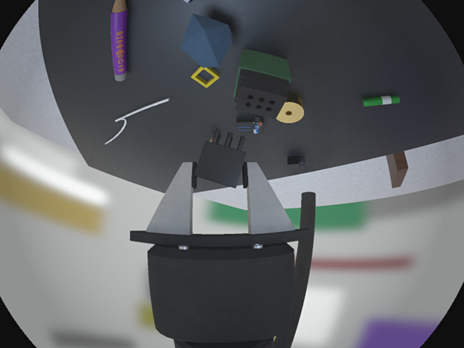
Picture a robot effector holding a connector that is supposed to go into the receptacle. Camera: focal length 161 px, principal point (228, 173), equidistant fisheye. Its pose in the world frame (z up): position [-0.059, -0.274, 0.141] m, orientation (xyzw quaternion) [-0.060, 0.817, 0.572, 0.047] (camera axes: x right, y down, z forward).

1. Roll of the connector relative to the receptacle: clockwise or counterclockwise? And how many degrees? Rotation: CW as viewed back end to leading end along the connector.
Counterclockwise, 3°

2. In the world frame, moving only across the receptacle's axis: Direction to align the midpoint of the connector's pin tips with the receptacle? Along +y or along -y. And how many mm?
-y, 2.1 mm

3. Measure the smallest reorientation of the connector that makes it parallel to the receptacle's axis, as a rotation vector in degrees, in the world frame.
[15, -8, 0]

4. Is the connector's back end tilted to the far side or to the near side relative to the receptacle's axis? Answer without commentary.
Far side

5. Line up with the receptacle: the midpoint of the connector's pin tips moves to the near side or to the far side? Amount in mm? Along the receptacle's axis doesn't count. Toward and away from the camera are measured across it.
Near side, 1.0 mm

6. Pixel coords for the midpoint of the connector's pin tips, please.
(230, 135)

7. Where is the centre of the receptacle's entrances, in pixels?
(260, 103)

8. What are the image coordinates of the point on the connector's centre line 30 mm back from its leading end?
(216, 180)

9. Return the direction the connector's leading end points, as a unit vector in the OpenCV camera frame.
[0.29, -0.95, 0.08]

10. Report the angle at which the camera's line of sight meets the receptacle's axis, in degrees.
44°

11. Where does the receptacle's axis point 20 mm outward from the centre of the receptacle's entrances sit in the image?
(258, 124)

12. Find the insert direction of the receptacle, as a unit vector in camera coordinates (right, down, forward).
[0.15, -0.93, 0.34]

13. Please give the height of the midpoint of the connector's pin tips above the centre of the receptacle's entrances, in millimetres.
30.6 mm

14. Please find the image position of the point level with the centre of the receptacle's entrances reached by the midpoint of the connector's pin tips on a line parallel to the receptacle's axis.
(236, 101)
